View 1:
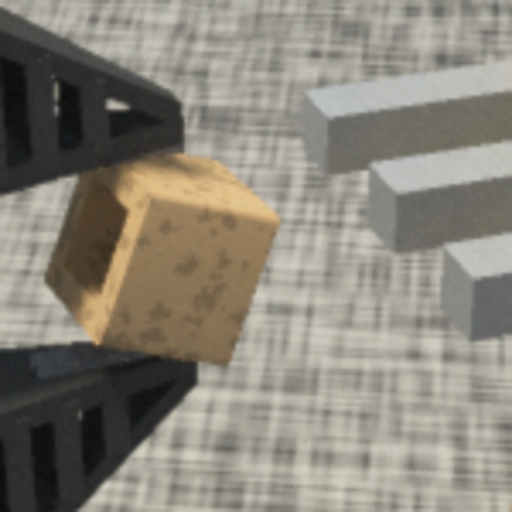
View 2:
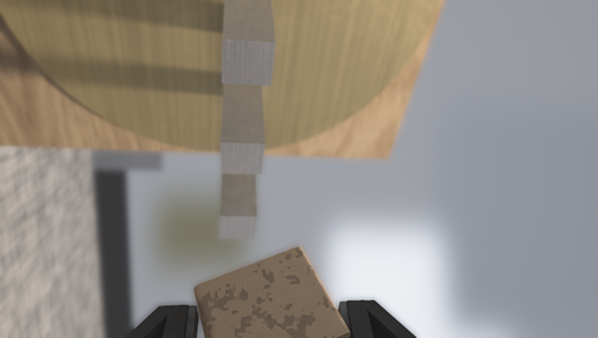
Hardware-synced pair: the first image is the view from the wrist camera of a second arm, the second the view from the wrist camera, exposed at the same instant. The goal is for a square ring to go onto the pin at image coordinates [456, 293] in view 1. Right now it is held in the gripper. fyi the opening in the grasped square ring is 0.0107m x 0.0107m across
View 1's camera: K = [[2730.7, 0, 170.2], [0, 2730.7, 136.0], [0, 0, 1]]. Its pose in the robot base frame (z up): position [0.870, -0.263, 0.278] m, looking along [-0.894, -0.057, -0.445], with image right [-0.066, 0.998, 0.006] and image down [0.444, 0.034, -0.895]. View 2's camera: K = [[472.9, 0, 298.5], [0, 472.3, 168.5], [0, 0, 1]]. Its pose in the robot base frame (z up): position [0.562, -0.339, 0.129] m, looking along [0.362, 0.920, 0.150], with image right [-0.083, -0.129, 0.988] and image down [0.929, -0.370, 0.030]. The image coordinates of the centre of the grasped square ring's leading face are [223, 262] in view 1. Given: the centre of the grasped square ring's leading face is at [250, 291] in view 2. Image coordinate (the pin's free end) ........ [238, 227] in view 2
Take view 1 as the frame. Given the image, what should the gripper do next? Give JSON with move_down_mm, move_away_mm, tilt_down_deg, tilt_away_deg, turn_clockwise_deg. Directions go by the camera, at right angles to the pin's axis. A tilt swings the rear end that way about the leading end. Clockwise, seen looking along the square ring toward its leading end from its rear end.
{"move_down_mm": 7.5, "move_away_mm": -9.0, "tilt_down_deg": 18, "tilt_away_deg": 12, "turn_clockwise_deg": 5}
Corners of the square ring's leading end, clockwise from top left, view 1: [218, 159], [283, 218], [229, 370], [167, 304]
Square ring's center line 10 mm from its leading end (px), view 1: [142, 247]
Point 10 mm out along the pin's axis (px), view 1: [370, 308]
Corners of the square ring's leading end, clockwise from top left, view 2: [191, 285], [301, 243], [295, 297], [203, 336]
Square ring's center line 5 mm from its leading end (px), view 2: [262, 317]
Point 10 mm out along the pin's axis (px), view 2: [237, 267]
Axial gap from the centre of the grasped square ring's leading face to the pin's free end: 22.5 mm
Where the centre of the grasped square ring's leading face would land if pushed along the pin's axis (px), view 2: [248, 191]
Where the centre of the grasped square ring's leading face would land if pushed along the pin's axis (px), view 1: [413, 231]
